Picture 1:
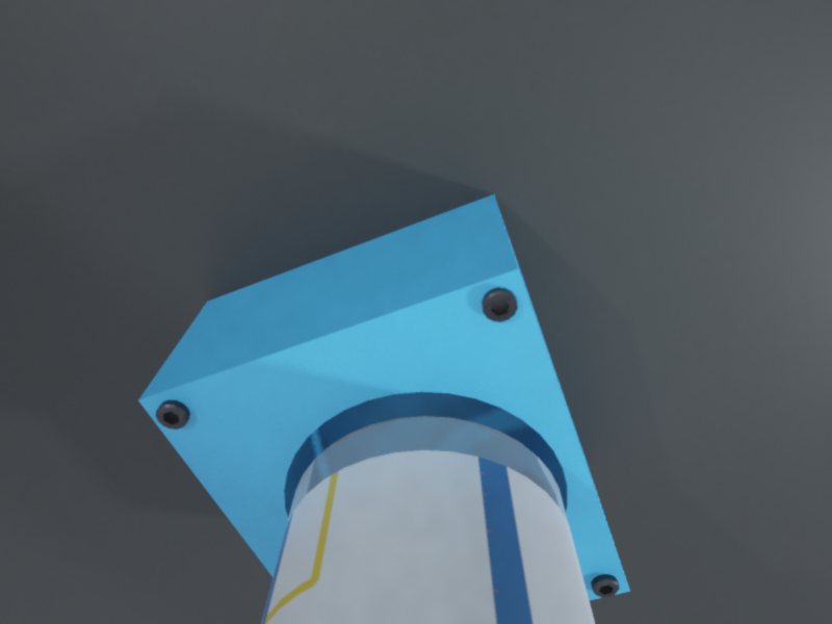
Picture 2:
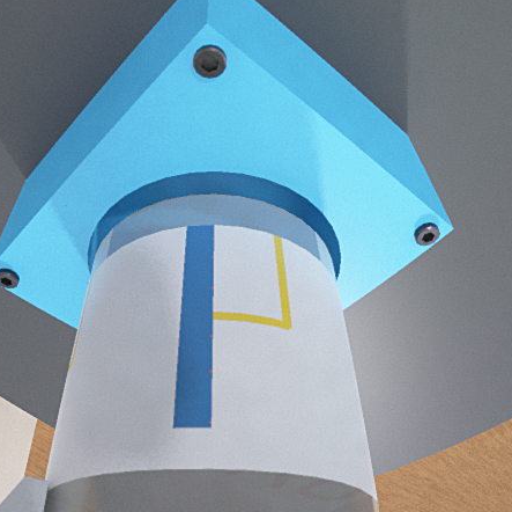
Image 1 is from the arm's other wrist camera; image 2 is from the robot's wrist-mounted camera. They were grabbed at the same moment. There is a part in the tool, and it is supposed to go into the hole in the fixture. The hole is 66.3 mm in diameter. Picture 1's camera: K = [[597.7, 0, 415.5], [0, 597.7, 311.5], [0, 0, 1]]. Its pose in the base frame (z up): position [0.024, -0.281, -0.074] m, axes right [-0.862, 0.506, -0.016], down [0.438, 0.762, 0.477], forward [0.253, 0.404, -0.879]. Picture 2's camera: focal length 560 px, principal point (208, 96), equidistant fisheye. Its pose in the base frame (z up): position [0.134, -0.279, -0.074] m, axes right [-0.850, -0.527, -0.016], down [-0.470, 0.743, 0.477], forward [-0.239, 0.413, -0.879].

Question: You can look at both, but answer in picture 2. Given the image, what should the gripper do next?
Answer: It's lined up and straight, so guide it straight in.
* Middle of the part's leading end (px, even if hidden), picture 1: (427, 516)
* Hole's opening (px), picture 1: (425, 506)
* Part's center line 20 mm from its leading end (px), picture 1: (427, 593)
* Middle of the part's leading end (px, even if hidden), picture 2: (213, 282)
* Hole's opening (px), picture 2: (214, 273)
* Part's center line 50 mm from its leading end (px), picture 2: (210, 459)
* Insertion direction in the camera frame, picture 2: [0.02, -0.48, 0.88]
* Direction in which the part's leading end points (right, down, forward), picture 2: [0.02, -0.48, 0.88]
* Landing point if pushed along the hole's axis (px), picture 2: (213, 275)
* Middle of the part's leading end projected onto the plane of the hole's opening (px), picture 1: (427, 508)

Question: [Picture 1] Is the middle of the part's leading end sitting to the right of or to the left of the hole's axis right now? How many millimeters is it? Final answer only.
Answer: Right, 0.5 mm
